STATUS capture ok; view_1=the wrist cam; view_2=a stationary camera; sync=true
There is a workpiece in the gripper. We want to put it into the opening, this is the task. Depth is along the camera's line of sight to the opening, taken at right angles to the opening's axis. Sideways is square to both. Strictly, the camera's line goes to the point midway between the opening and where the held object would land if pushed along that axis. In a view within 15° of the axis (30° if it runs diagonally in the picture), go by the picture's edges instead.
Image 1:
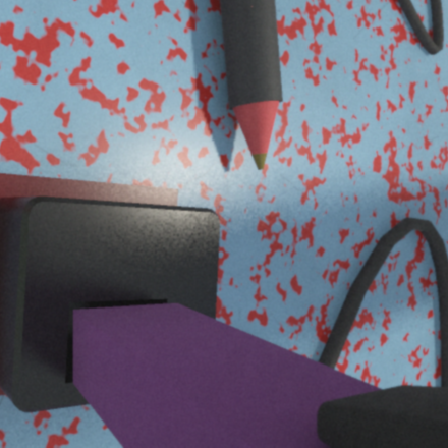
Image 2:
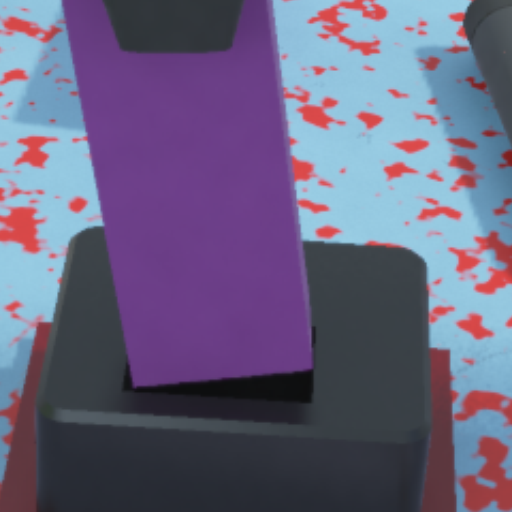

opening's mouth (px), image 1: (119, 338)
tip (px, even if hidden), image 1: (125, 340)
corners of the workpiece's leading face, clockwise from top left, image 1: (75, 312), (172, 306), (172, 368), (75, 378)
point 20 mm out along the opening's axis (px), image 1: (171, 365)
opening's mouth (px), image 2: (221, 357)
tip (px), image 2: (224, 346)
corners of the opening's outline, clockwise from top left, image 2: (134, 314), (315, 326), (312, 403), (121, 391)
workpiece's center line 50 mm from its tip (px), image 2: (182, 79)
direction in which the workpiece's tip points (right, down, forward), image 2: [0.07, 0.83, 0.56]
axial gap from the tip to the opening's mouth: 2.3 mm
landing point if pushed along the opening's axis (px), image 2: (223, 357)
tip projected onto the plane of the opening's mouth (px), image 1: (120, 338)

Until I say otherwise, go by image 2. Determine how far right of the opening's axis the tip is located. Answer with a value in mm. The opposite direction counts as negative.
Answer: 0.3

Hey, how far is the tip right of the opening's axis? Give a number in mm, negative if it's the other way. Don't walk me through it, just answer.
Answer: 0.3

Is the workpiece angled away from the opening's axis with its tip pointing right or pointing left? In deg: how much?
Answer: right, 9.4°

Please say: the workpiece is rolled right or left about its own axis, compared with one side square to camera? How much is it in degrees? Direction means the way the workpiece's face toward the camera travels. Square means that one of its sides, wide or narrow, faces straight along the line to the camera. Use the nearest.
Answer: left, 5.6°

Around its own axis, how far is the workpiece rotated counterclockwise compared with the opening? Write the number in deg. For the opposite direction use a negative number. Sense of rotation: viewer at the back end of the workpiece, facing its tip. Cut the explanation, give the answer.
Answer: 3.4

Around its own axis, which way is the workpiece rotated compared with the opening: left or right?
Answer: right

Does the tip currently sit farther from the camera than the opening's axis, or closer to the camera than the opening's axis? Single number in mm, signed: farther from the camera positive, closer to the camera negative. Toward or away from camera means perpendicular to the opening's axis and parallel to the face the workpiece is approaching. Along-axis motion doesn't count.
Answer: 0.1

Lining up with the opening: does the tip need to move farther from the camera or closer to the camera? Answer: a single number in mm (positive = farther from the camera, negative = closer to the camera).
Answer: -0.1
